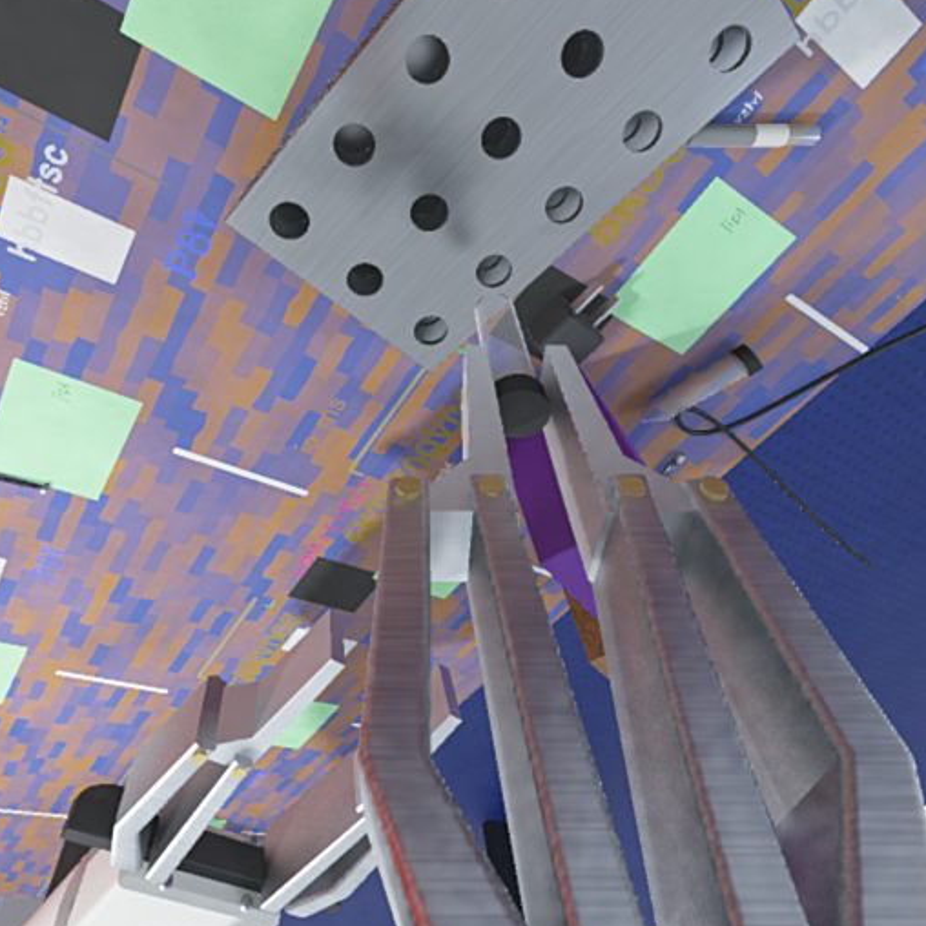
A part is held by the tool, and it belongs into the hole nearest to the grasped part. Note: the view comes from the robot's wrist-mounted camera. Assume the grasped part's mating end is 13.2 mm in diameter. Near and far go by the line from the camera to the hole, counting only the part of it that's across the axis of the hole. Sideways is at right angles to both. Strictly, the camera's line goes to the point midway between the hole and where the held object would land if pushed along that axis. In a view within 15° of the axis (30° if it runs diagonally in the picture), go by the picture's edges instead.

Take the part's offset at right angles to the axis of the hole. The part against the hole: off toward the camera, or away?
toward the camera
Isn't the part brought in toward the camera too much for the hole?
Yes
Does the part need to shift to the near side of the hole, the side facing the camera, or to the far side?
far
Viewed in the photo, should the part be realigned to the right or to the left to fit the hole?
Right
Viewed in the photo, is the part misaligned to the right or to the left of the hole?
Left
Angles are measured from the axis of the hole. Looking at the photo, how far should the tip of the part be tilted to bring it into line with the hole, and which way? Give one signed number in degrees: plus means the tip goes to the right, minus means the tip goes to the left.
-5°
